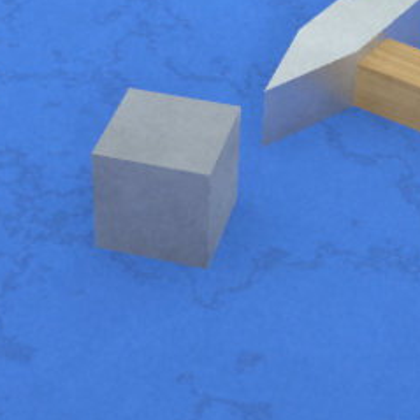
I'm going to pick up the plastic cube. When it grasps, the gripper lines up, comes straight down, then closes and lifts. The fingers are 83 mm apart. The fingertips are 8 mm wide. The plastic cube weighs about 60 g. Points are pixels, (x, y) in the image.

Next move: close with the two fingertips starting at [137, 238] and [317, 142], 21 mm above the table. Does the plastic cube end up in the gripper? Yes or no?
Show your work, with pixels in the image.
Way in: clear.
The fingers overlap it by 20 mm from their tips.
They meet a corner or a slope.
That's too steep for friction to hold.
Answer: No
